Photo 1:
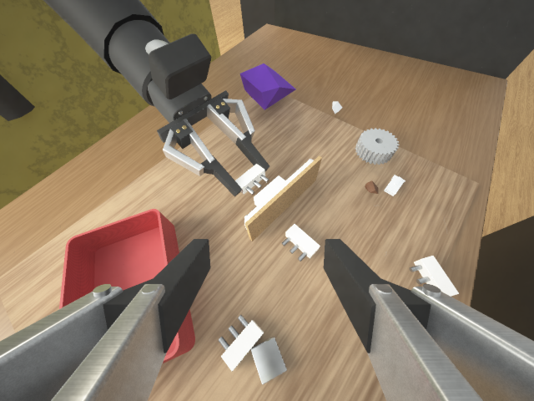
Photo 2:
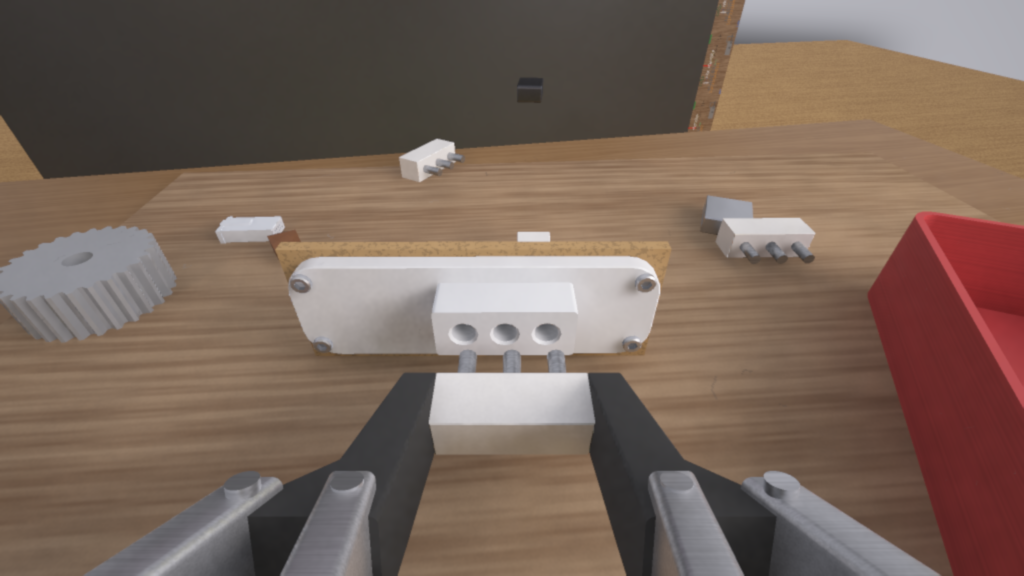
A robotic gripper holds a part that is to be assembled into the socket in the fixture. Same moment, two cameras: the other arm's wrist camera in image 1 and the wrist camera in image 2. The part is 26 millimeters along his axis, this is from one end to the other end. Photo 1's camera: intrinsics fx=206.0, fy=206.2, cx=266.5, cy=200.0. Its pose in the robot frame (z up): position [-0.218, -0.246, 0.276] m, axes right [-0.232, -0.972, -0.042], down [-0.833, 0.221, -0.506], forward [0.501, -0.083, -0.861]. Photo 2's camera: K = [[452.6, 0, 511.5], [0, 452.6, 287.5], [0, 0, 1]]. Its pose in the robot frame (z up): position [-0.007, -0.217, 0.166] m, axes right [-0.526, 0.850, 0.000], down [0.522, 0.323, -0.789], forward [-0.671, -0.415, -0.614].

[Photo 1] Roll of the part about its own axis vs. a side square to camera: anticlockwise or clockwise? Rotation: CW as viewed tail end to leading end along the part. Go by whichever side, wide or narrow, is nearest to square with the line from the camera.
anticlockwise
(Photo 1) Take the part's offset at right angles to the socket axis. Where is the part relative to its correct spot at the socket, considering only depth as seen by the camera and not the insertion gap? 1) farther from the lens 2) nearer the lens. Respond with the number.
2
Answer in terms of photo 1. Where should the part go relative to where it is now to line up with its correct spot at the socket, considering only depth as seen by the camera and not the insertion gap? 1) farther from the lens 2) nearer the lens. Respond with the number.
1
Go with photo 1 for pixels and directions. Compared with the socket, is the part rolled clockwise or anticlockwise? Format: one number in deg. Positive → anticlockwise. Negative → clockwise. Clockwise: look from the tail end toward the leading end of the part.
0
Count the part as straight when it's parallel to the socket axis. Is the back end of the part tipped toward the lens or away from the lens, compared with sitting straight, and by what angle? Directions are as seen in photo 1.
Away from the lens, 2°
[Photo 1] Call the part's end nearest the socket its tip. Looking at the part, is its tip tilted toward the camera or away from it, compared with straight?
toward
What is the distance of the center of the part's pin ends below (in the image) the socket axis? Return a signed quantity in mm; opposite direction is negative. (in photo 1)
1.9
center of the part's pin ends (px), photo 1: [260, 187]
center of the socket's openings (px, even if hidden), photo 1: [267, 190]
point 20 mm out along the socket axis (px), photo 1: [255, 180]
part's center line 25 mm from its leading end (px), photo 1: [246, 176]
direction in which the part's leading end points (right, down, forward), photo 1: [0.71, 0.57, -0.42]
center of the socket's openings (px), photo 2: [504, 334]
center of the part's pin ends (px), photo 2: [512, 355]
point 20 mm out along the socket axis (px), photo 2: [504, 389]
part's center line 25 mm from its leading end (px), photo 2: [512, 437]
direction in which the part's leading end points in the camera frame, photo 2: [0.00, -0.65, 0.76]
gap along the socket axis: 8.2 mm
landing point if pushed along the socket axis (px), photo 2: [511, 334]
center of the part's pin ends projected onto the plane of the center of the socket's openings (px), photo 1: [265, 191]
